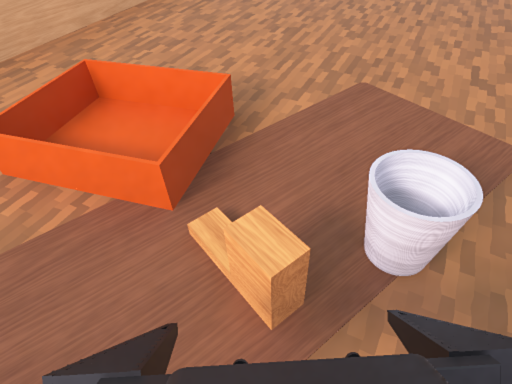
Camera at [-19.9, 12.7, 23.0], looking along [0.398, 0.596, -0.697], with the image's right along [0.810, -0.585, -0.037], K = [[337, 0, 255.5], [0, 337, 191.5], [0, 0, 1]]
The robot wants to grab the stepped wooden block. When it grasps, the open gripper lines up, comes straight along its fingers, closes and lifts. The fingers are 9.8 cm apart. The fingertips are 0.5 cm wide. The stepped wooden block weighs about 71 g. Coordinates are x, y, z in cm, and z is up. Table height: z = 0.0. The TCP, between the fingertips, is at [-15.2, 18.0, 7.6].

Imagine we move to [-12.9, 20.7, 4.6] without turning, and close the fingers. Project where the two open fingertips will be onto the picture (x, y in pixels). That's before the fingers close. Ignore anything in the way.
[203, 291] and [365, 281]

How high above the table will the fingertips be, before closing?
4.6 cm

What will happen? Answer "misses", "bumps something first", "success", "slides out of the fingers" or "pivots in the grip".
slides out of the fingers
